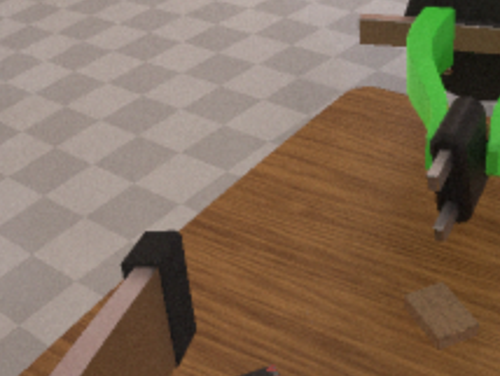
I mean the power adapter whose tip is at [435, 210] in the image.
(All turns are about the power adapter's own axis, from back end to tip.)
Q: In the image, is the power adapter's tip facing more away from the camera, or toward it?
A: toward

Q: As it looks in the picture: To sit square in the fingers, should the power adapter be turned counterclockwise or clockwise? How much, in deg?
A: clockwise, 7 degrees
